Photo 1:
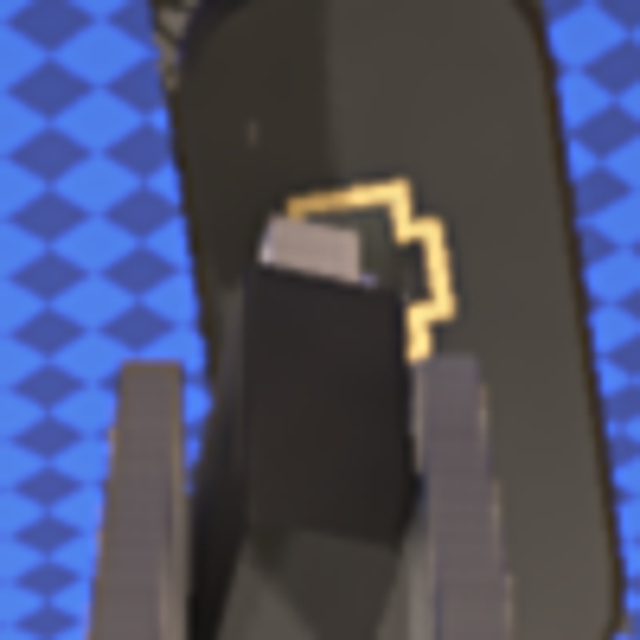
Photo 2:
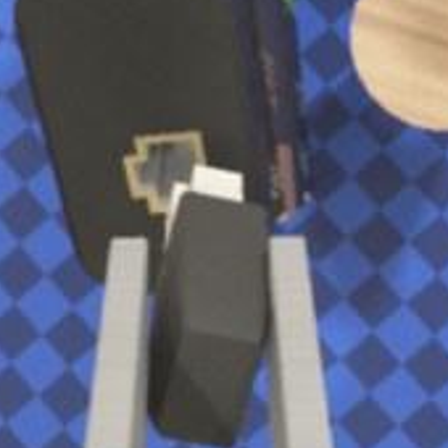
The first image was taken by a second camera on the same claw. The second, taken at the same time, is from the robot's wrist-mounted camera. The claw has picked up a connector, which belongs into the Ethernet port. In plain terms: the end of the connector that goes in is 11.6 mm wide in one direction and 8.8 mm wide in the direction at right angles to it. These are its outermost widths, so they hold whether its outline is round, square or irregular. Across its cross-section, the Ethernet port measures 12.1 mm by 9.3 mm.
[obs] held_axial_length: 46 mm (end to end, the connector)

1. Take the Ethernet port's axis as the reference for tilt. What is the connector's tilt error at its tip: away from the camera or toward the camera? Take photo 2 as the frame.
The tip is off by 14° away from the camera.
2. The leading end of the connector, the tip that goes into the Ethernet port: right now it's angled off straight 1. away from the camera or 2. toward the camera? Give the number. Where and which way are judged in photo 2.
1
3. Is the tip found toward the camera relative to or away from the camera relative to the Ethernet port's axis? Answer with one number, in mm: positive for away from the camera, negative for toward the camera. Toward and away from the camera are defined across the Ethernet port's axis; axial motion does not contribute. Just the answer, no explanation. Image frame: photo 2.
0.5
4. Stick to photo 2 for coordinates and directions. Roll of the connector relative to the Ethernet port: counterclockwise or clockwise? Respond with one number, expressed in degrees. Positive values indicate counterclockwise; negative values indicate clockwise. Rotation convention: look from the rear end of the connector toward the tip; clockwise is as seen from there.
-22
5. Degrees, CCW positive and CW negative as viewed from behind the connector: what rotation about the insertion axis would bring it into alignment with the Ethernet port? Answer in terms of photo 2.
22°
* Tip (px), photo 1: (296, 289)
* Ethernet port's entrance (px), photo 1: (359, 280)
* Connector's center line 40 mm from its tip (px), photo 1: (297, 581)
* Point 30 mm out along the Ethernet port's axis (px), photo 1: (383, 377)
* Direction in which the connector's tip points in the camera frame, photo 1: [-0.02, -0.34, 0.94]
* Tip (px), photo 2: (208, 204)
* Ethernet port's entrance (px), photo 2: (174, 173)
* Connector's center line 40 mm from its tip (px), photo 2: (209, 361)
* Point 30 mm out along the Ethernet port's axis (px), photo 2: (163, 322)
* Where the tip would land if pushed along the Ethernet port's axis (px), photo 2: (209, 177)
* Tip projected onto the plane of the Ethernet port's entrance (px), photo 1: (294, 272)
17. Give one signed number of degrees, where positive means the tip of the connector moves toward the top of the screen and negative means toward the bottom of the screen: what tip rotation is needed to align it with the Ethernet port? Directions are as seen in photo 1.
-14
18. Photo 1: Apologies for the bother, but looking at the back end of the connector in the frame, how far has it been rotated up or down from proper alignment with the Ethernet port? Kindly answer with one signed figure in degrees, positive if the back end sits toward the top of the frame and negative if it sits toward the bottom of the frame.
-14°
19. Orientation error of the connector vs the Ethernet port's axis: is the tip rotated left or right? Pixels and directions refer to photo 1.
Right
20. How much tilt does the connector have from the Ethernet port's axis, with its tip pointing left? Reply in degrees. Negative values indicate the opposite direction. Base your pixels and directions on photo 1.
-2
